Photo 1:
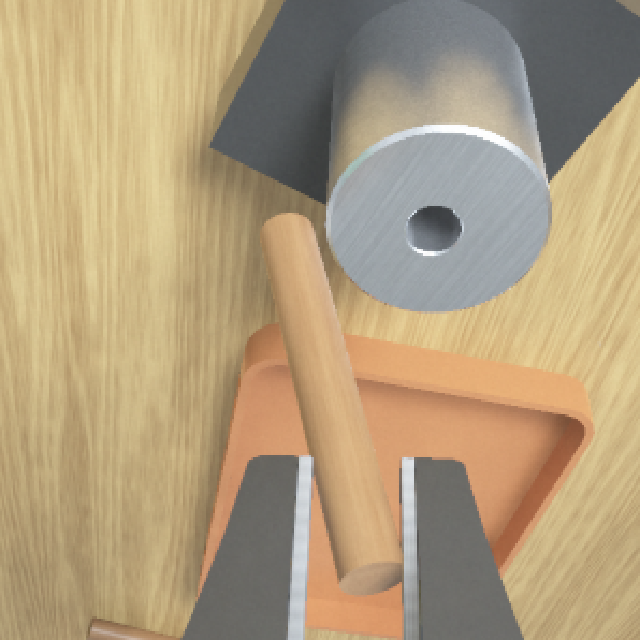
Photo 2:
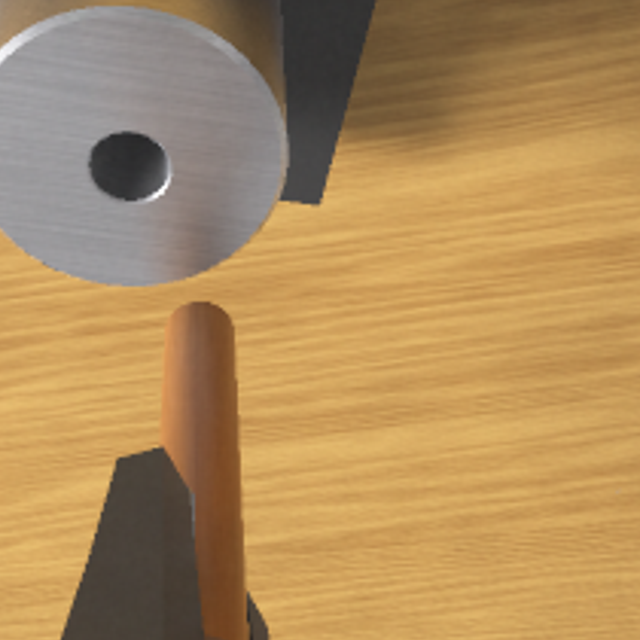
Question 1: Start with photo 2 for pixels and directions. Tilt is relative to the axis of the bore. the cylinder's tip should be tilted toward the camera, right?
yes
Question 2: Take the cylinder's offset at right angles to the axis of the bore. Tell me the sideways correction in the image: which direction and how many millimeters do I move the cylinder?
Left, 9.4 mm
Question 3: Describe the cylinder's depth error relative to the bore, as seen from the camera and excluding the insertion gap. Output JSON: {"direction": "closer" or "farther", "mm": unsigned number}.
{"direction": "farther", "mm": 22.5}
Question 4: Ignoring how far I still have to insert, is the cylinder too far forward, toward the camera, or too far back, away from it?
It's too far back.
